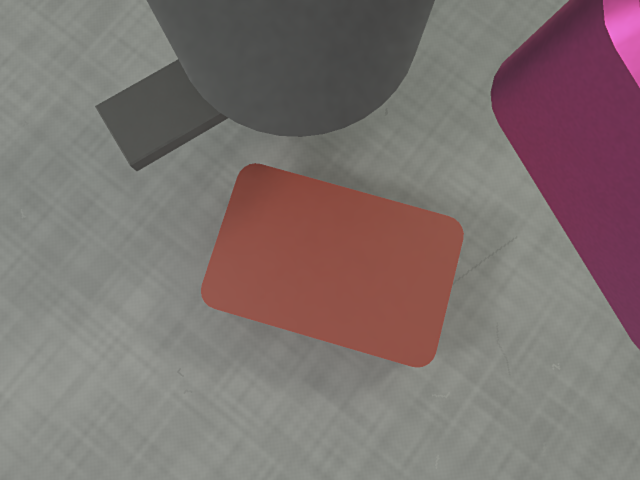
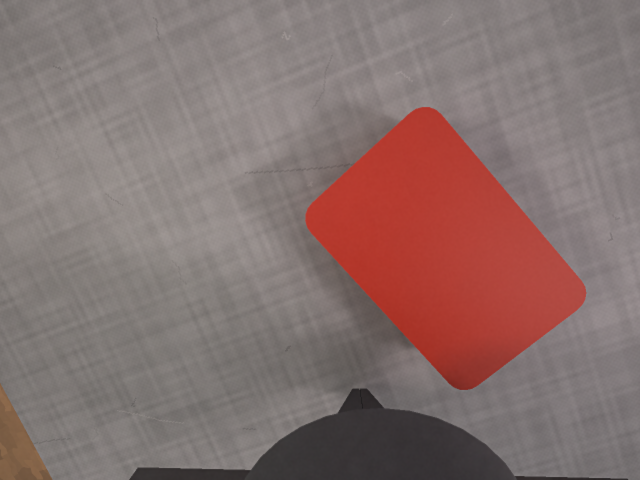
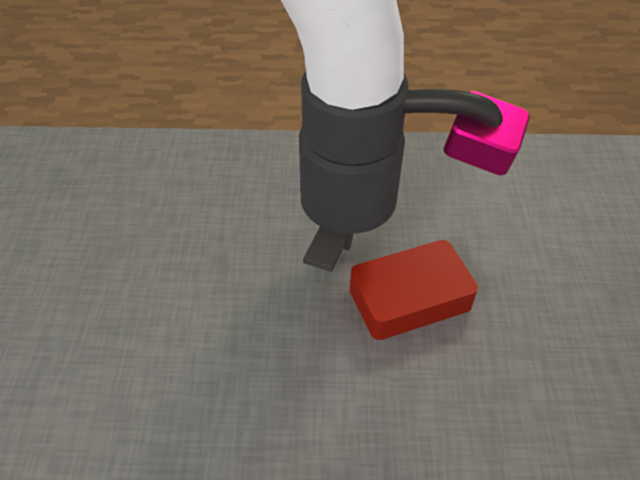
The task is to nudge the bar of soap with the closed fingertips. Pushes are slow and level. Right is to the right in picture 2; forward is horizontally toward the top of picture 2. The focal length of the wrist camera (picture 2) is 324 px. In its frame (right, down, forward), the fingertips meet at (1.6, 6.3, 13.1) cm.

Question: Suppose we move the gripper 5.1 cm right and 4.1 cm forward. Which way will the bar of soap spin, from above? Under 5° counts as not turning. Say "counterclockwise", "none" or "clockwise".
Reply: counterclockwise
